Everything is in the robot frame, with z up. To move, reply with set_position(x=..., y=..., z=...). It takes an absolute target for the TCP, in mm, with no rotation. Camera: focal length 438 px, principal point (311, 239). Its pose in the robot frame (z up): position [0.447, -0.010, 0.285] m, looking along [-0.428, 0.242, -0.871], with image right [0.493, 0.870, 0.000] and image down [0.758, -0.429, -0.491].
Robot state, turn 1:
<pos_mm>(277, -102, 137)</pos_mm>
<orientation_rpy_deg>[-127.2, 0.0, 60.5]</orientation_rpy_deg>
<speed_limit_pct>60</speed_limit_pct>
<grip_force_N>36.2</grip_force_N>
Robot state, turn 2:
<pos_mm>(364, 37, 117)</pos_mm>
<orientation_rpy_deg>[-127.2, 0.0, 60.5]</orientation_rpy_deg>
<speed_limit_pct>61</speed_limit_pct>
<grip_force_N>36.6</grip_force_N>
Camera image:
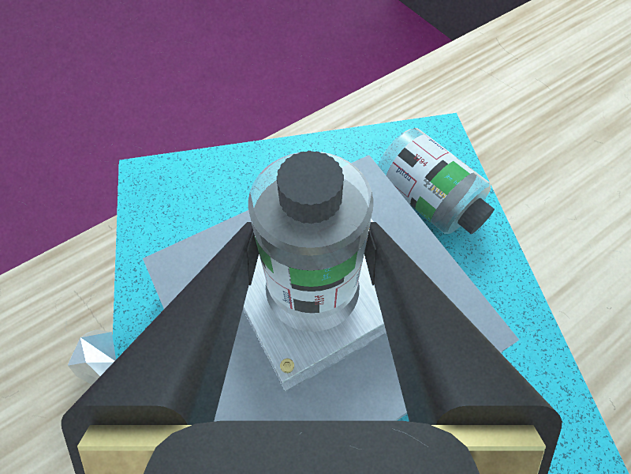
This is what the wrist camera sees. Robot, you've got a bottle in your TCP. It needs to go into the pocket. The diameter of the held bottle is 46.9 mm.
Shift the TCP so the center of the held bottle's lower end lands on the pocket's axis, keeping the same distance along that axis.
set_position(x=365, y=37, z=117)
